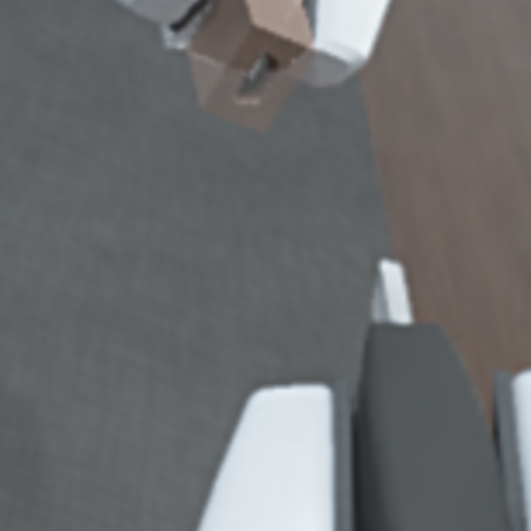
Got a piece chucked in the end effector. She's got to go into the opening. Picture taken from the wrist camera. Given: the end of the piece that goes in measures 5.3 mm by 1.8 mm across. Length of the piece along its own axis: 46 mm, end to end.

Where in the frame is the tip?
(386, 284)

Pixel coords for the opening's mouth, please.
(258, 80)

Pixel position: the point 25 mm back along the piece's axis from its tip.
(424, 489)

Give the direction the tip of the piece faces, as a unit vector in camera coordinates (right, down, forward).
[-0.11, -0.71, 0.70]

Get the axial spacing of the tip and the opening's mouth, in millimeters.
29.0 mm

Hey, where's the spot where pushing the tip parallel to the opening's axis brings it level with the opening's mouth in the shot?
(324, 89)

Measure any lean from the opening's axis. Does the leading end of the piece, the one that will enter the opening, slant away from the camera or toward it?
away

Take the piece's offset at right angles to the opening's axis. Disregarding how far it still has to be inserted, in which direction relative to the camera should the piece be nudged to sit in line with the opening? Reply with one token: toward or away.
toward

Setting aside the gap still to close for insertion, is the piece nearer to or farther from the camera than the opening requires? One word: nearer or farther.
farther

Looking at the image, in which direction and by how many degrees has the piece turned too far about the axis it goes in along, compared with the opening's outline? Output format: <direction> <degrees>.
counterclockwise 24

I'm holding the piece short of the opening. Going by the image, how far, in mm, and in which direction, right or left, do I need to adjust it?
6.0 mm, left

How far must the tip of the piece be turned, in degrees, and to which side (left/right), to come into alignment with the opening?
5 degrees, left
